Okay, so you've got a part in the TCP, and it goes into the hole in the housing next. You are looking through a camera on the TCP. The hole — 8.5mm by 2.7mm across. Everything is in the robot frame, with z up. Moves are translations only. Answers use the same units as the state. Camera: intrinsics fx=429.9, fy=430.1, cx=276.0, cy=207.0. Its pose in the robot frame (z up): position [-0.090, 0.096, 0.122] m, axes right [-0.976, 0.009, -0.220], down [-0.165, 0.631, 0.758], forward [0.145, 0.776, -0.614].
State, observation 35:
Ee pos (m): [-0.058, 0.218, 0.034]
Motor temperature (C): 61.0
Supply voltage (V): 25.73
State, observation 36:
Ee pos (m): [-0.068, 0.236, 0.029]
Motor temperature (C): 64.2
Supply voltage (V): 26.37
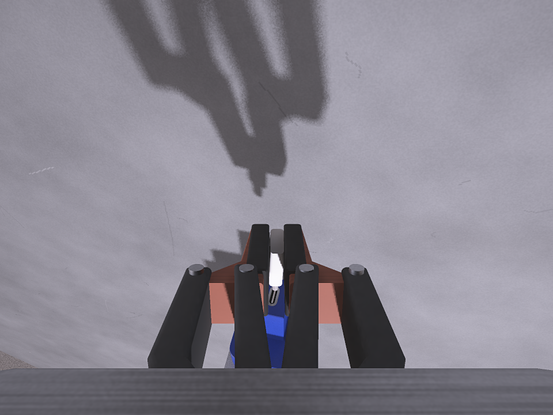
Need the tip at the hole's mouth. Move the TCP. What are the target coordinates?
[-0.065, 0.266, 0.020]
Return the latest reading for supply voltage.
26.37 V
